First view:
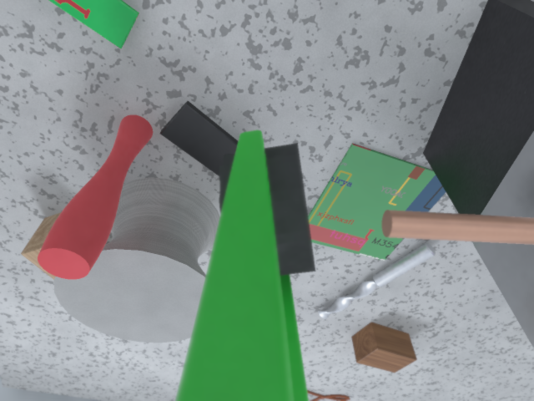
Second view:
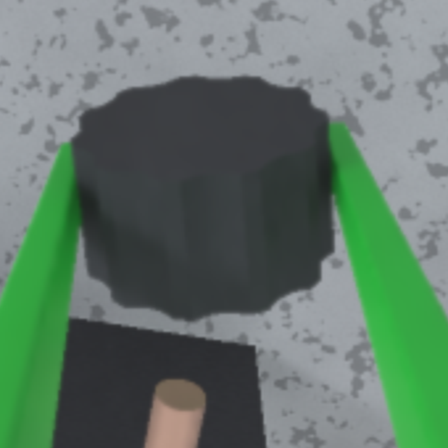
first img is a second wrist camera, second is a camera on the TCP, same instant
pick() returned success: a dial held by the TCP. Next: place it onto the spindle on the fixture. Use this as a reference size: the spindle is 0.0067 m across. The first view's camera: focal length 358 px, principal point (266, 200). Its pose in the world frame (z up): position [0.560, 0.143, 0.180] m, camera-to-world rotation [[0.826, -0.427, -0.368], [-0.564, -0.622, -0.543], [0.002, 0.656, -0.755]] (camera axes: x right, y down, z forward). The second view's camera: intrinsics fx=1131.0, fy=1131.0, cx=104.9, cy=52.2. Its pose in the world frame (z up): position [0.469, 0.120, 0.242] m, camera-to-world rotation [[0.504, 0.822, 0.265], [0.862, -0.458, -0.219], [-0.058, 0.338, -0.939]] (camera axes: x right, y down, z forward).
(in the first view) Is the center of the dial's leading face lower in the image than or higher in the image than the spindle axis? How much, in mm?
3 mm higher
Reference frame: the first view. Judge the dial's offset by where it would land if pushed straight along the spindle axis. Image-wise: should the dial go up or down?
Down
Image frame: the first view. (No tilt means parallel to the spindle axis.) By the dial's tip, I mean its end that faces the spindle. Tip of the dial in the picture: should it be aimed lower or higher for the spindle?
lower
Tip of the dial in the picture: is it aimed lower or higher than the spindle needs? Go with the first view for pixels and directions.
higher
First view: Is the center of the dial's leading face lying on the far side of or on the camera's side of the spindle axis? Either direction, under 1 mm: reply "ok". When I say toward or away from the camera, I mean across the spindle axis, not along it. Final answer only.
far side
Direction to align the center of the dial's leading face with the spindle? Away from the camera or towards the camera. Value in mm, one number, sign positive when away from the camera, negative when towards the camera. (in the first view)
-3
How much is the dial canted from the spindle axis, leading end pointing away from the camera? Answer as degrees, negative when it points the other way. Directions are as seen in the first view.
-10
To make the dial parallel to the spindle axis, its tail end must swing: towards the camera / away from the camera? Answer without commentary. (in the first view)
towards
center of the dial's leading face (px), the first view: (306, 206)
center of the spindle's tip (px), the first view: (386, 223)
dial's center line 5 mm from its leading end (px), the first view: (286, 209)
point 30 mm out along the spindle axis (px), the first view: (264, 217)
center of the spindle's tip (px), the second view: (180, 394)
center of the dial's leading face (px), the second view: (208, 250)
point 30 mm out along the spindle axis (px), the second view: (221, 192)
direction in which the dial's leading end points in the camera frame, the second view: [0.11, 0.94, 0.34]
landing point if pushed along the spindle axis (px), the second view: (183, 376)
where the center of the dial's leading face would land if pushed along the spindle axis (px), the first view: (383, 210)
